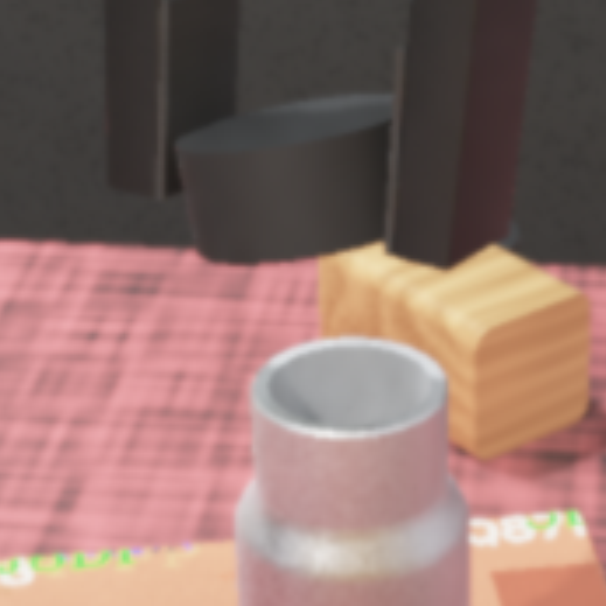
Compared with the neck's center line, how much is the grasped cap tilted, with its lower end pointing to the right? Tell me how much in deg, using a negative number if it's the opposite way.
8.7

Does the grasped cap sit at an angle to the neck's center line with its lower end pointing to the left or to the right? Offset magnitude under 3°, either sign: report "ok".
right

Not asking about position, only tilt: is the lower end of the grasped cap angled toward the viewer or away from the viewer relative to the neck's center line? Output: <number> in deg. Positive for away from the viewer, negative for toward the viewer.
-13.8

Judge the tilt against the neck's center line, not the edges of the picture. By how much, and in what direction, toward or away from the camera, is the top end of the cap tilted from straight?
13.8° away from the camera

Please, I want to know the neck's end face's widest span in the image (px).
190 px

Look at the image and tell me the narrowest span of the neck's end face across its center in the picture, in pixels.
94 px

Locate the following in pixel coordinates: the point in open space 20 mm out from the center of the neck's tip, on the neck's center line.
[346, 247]

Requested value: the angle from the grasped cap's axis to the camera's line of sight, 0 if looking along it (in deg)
78.1°

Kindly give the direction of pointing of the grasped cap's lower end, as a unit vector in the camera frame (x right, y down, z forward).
[0.17, 0.94, 0.29]

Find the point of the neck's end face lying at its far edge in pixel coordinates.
[347, 338]

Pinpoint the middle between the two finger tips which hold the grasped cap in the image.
[305, 210]

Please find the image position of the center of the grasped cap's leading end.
[316, 232]

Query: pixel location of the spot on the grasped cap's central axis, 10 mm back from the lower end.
[302, 155]

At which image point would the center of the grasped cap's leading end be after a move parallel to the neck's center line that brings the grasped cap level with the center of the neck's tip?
[321, 392]

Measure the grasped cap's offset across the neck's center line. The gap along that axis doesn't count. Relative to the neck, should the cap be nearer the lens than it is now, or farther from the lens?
Farther

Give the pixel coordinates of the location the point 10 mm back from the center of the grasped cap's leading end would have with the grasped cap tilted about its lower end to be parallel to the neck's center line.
[314, 159]

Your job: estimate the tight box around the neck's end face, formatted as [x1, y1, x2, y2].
[254, 338, 444, 432]
